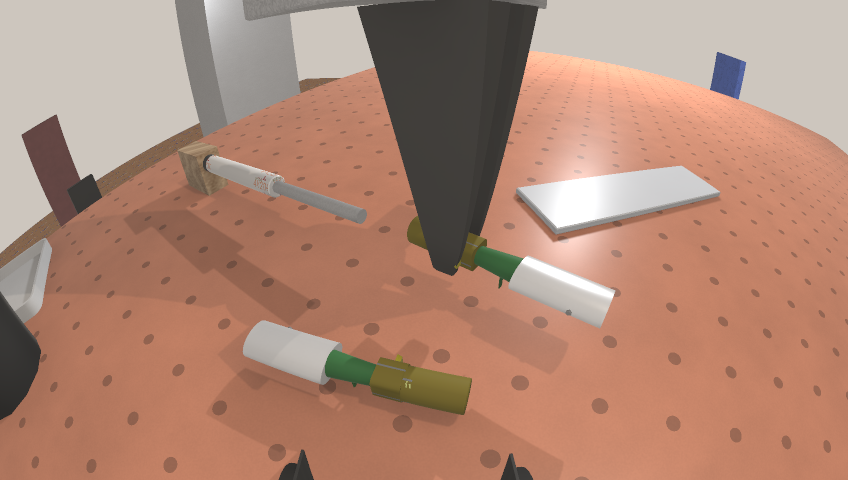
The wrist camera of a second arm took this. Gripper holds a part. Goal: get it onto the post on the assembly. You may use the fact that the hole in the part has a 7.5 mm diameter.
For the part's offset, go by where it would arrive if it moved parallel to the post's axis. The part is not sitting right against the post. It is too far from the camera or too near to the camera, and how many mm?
Too near to the camera, by 2.3 mm.

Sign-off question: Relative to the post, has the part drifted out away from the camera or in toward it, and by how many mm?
In toward the camera, 2.3 mm

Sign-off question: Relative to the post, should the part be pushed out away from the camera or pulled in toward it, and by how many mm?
Out away from the camera, 2.3 mm

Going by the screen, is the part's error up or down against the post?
The error is up on the screen.

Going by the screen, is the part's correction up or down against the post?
The correction is down on the screen.

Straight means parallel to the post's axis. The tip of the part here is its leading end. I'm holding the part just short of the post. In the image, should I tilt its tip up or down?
Down

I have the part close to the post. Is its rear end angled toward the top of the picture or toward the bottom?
Bottom

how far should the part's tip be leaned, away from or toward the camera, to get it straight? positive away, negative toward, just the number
-5°
